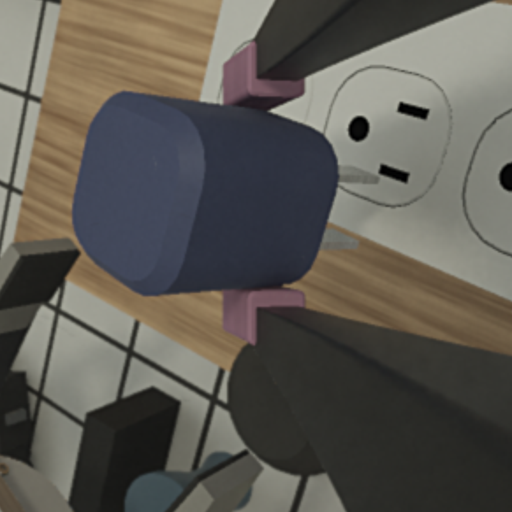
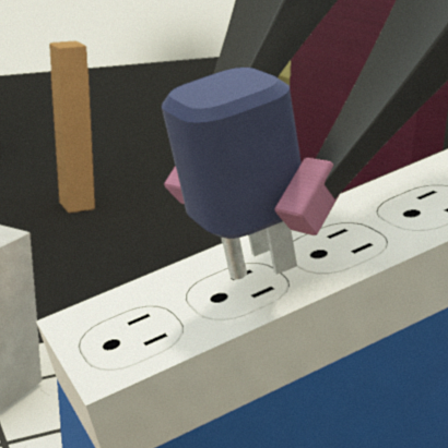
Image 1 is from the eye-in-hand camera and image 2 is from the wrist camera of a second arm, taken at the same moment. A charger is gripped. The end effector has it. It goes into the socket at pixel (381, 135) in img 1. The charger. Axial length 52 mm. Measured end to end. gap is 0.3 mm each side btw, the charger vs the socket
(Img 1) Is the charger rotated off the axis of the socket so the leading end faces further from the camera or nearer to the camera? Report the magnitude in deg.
0°

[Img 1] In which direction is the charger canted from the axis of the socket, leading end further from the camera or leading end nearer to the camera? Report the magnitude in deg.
0°

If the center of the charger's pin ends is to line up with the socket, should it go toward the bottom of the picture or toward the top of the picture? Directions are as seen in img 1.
up

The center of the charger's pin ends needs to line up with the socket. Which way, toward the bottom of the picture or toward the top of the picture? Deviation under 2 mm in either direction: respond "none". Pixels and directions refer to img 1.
up
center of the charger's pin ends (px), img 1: [335, 198]
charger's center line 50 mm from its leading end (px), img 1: [129, 191]
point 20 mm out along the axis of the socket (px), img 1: [319, 127]
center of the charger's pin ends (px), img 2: [257, 268]
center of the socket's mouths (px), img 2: [236, 290]
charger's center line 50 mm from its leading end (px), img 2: [223, 93]
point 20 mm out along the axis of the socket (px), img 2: [223, 230]
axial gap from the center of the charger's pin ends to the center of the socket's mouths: 12 mm
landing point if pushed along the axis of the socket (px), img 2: [265, 305]
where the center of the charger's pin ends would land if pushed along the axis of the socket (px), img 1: [372, 199]

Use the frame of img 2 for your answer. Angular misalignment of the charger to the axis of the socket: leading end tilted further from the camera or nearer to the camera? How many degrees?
0°

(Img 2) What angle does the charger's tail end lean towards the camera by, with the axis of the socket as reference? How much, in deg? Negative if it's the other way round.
0
